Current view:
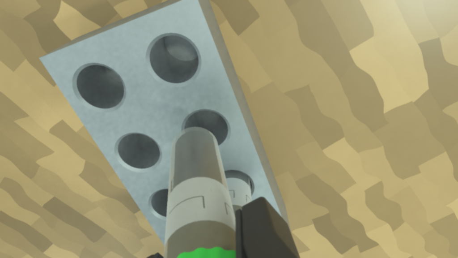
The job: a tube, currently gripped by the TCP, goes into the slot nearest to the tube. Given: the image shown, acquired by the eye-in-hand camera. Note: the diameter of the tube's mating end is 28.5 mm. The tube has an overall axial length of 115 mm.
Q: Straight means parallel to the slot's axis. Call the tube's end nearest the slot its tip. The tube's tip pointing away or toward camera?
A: away
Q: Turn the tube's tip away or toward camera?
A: toward
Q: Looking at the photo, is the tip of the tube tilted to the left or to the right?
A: To the left.
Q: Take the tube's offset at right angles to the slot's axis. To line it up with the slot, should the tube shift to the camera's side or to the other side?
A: the other side
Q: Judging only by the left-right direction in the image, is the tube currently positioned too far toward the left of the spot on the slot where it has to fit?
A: Yes
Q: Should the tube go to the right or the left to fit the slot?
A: It should go to the right.
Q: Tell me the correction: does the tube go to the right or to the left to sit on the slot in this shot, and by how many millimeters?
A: To the right, 5.5 millimeters
